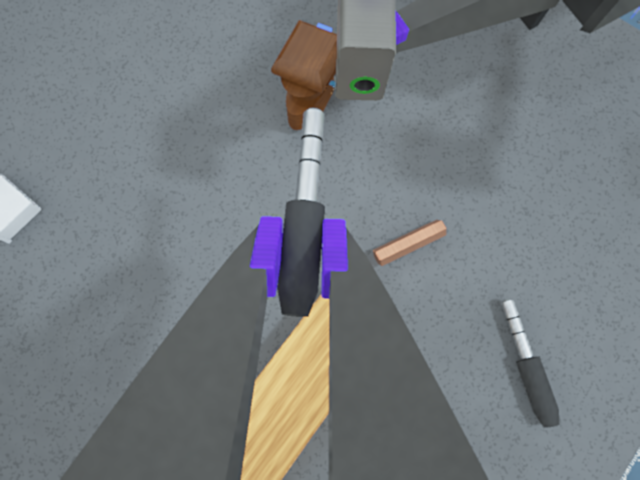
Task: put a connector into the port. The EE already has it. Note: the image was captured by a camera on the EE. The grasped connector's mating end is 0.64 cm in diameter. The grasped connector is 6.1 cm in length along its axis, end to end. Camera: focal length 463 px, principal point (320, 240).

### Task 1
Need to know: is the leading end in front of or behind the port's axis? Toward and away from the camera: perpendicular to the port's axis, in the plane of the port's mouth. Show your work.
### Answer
Leading end at (314, 112), port at (364, 85)
Gap along the axis ≈ 11.7 mm
Pushed straight in, it lands at (315, 77)
Its miss has a component of 7.0 px toward the viewer
Scale that way ≈ 1.82 px/mm
Offset = 7.0 / 1.82 = 3.8 mm
Final answer: in front
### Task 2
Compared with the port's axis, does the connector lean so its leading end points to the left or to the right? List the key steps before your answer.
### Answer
Leading end at (314, 112)
50 mm back along its center line: (299, 274)
If it were straight, that would be at (307, 275)
The difference has a component of 8.8 px to the left
At about 3.6 px/mm, that's 8.8 / 3.6 = 2.4 mm
Its tail end leans asin(2.4 / 50) = 3° that way, so its leading end points to the right
Final answer: right
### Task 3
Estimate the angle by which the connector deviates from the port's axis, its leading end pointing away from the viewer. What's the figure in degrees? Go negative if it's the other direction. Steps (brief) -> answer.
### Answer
If it were straight, the connector would be seen about 61° from end-on
It's seen about 61° from end-on
Its tail end leans 61 - 61 = 0°
Final answer: 0
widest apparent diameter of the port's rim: 21 px
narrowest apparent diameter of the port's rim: 12 px
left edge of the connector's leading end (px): (307, 111)
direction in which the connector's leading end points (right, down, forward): [0.08, -0.97, 0.24]
